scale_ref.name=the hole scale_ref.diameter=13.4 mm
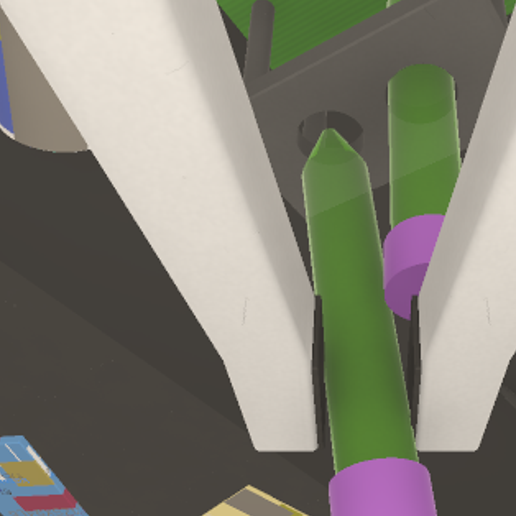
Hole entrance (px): [330, 138]
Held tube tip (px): [329, 134]
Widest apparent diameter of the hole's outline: 69 px
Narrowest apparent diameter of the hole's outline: 54 px
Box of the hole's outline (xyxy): [295, 111, 364, 164]
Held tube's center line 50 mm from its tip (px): [359, 345]
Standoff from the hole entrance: 0.13 cm
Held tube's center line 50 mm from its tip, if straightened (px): [322, 348]
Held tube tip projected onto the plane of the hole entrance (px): [329, 130]
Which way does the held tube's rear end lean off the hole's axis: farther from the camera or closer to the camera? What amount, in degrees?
Closer, 1 deg
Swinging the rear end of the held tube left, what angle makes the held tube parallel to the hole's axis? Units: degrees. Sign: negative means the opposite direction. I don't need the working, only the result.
7
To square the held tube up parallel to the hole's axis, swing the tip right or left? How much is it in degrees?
Right, 7 deg
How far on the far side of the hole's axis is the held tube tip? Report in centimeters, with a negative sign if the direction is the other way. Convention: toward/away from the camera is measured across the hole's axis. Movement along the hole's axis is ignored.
-0.21
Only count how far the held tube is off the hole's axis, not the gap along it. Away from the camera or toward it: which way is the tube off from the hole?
toward
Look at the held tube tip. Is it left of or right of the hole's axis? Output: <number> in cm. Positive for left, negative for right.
0.02
